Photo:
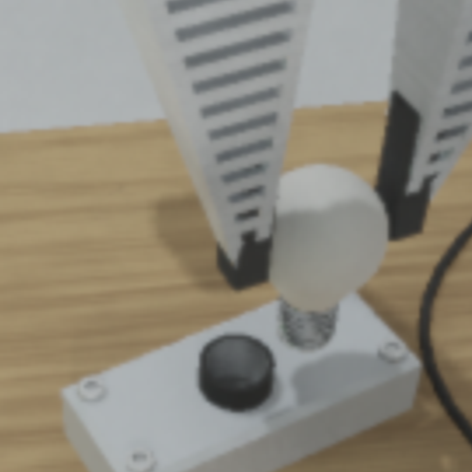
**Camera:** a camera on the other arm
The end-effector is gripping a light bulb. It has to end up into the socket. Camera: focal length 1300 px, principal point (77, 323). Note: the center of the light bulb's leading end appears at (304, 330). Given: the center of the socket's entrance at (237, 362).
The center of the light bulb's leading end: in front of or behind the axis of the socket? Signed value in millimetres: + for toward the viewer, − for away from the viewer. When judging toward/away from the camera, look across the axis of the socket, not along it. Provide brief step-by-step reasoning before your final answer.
Leading end at (304, 330), socket at (237, 362)
Gap along the axis ≈ 8.1 mm
Pushed straight in, it lands at (301, 353)
Its miss has a component of 15.6 px away from the viewer
Scale that way ≈ 3.18 px/mm
Offset = 15.6 / 3.18 = 4.9 mm
=> -4.9

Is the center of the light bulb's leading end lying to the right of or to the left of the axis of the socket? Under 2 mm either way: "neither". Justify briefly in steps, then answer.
Leading end at (304, 330), socket at (237, 362)
Gap along the axis ≈ 8.1 mm
Pushed straight in, it lands at (301, 353)
Its miss has a component of 63.3 px to the right
Scale that way ≈ 4.27 px/mm
Offset = 63.3 / 4.27 = 14.8 mm
=> right
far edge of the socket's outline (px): (240, 338)
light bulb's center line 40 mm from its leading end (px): (322, 203)
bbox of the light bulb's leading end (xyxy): [275, 309, 334, 352]
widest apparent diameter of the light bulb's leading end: 59 px
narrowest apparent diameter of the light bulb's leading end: 42 px
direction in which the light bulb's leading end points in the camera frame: [0.04, 0.67, 0.74]
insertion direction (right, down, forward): [0.04, 0.67, 0.74]
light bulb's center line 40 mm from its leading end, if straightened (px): (322, 203)
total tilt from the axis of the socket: 0°
